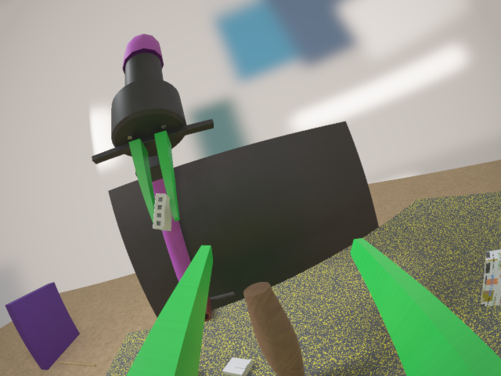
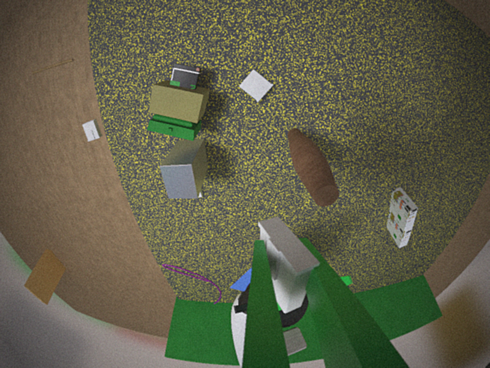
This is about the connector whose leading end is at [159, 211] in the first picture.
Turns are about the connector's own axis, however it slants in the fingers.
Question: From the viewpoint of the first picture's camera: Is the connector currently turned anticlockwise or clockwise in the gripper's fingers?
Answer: Clockwise

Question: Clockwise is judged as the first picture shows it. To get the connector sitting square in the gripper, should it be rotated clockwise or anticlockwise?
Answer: Anticlockwise
